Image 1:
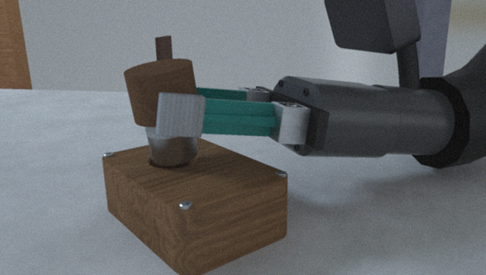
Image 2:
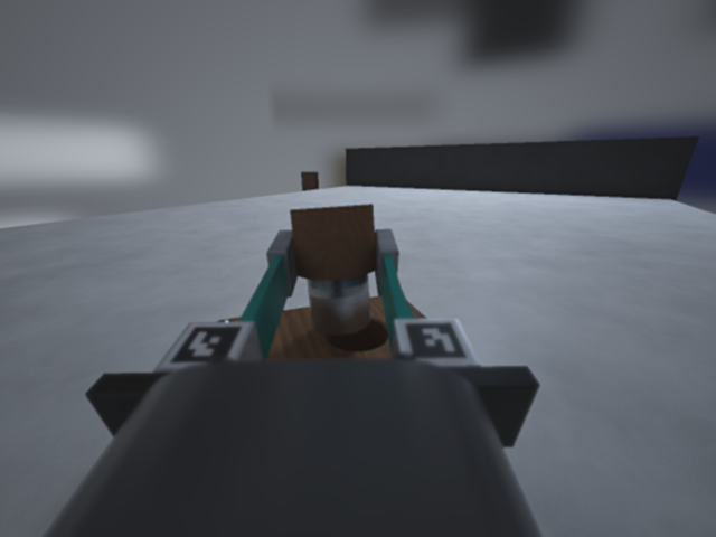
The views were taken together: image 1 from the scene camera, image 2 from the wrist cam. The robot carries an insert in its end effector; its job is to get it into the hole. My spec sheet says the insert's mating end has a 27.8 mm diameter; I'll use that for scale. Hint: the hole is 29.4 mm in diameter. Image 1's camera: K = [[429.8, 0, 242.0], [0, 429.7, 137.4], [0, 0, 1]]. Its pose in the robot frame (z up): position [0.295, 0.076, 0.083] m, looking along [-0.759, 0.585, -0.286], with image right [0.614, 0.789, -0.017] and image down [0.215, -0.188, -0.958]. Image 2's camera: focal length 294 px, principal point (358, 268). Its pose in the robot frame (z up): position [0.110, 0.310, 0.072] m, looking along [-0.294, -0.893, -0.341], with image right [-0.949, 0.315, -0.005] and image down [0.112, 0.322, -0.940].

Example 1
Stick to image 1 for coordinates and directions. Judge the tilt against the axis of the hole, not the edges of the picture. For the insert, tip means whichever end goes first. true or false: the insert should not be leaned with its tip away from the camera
true
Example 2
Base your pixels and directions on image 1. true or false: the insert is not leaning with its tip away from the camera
false
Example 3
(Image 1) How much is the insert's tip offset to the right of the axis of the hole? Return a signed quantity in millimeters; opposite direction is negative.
1.3
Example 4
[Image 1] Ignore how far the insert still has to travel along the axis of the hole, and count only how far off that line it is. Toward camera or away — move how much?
7.2 mm away from the camera.
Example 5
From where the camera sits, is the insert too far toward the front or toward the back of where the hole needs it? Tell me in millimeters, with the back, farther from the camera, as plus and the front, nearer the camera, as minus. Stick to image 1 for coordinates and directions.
-7.2 mm
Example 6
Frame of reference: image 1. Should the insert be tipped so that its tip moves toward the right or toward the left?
Its tip should move toward the left.
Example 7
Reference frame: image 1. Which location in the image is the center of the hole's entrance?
(173, 159)
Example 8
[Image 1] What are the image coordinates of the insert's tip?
(175, 155)
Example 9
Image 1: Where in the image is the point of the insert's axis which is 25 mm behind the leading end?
(167, 116)
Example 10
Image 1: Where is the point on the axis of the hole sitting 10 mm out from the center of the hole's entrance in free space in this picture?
(172, 143)
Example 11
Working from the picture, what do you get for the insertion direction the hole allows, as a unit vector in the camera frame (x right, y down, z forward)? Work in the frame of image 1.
[0.02, 0.96, 0.29]
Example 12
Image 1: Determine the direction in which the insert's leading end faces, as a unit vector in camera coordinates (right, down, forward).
[0.12, 0.92, 0.38]
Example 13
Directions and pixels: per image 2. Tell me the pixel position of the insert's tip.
(341, 322)
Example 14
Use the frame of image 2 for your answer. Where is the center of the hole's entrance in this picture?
(357, 331)
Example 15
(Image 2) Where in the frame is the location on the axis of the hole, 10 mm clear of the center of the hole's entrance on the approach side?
(357, 313)
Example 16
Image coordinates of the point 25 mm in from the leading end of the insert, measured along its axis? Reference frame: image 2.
(337, 271)
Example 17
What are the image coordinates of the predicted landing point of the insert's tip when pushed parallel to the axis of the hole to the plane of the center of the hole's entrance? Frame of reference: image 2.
(342, 331)
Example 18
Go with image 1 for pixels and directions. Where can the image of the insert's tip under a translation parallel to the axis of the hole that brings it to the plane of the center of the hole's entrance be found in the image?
(176, 163)
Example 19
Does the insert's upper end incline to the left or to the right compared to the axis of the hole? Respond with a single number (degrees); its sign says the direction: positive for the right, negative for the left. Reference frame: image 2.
-3.5
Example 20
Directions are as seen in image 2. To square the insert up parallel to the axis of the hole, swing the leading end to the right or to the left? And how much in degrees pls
3.5 degrees left
